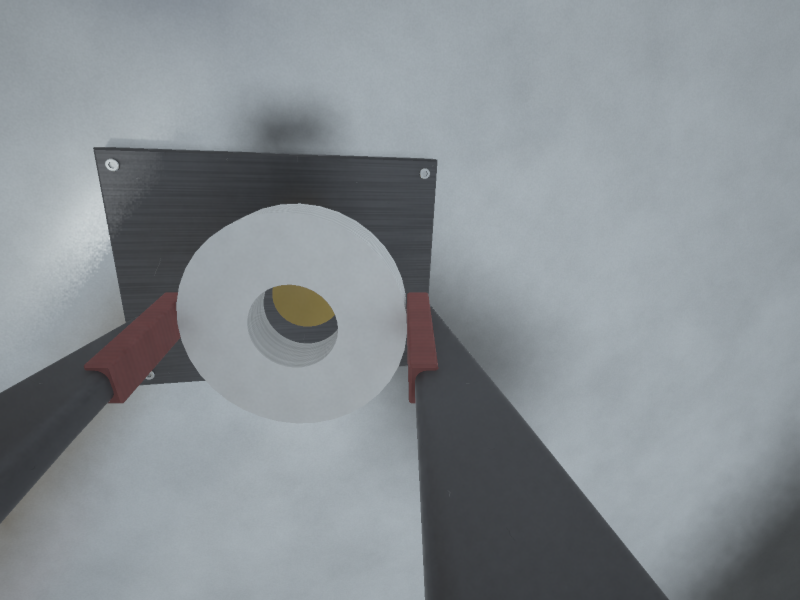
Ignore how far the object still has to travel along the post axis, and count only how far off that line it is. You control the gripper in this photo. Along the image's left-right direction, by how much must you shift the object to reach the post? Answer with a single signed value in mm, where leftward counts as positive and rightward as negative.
-1.4 mm
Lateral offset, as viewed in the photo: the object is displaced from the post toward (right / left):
Left
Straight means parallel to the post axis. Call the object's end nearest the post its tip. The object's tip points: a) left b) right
b
